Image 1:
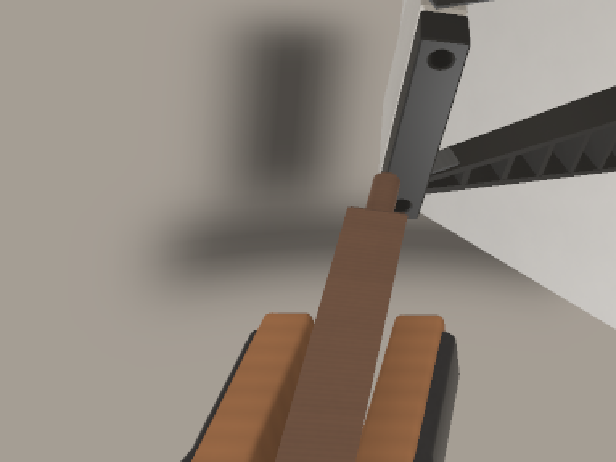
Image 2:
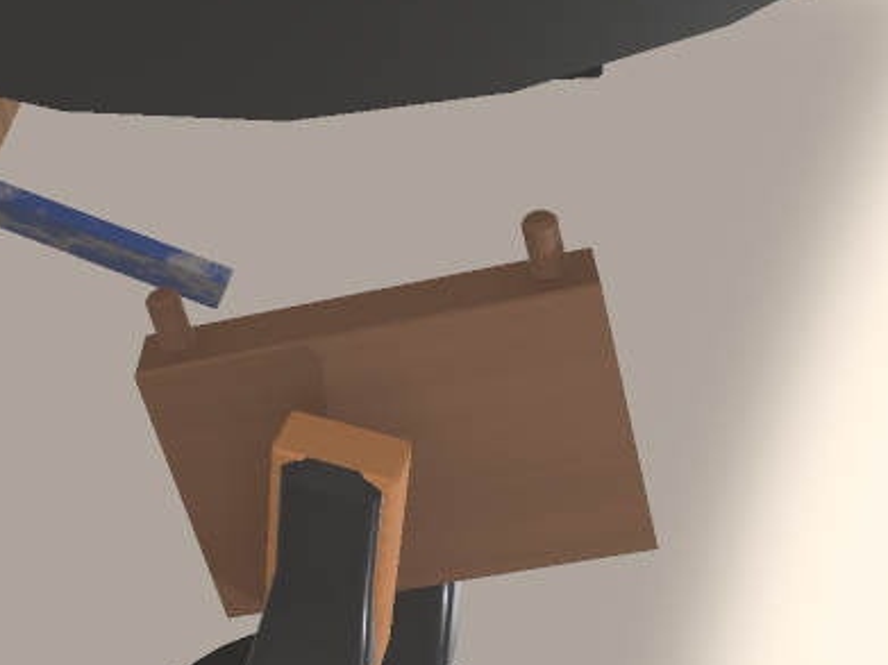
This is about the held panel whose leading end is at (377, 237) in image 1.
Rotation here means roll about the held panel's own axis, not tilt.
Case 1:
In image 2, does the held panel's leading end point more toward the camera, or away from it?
Toward
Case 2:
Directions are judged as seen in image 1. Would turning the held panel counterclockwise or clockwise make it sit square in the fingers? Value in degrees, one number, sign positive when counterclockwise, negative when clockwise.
16
